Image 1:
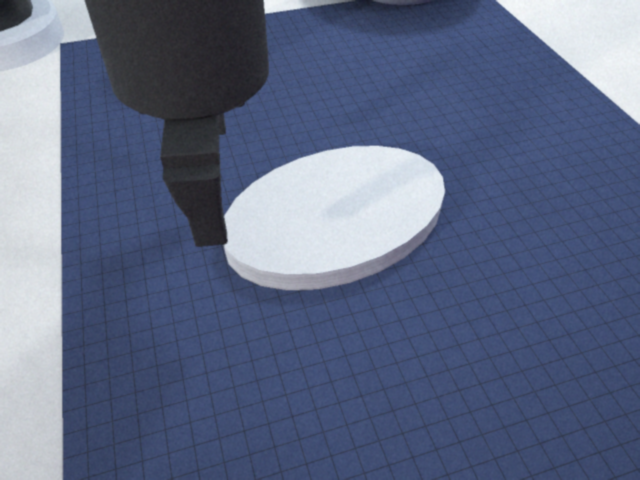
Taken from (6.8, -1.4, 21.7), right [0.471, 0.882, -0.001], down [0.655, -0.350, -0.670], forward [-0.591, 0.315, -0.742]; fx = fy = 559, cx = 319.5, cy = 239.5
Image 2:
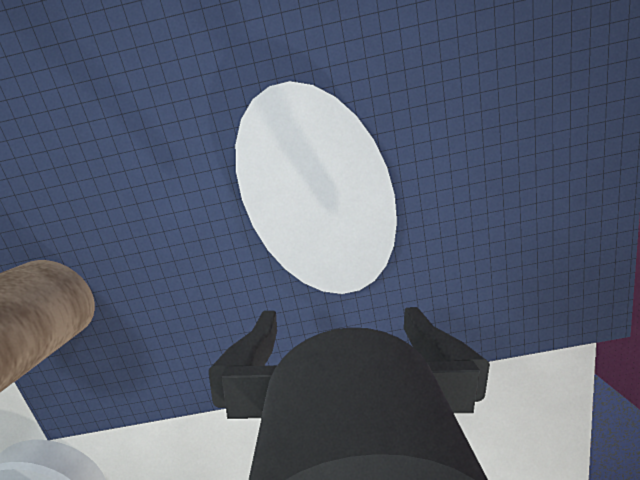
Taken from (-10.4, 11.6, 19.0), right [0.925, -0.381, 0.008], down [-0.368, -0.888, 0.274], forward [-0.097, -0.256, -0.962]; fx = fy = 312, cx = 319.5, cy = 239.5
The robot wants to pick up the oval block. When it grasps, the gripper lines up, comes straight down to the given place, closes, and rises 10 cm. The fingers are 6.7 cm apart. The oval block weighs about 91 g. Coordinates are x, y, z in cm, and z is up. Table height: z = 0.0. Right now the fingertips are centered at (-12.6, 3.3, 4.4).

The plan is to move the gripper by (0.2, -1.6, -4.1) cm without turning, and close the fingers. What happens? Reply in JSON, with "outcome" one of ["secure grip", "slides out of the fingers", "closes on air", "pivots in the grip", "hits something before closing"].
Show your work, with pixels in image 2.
Open fingertips: (296, 308) and (397, 306)
Their height above the table: 0.3 cm
Way in: clear.
Between the pads: nothing. They close 0.8 cm to the side of it.
Answer: {"outcome": "closes on air"}

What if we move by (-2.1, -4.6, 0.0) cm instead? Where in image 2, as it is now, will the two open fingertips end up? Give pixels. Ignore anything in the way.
(277, 400) and (394, 397)

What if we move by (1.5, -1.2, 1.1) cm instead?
(312, 343) and (447, 339)

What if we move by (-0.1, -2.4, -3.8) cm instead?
(297, 322) and (398, 319)

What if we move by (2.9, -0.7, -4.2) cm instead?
(329, 282) and (431, 279)

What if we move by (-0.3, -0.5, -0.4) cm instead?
(276, 326) and (399, 323)

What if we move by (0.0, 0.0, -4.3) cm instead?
(284, 287) and (386, 285)

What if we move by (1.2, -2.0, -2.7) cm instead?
(313, 319) and (421, 316)
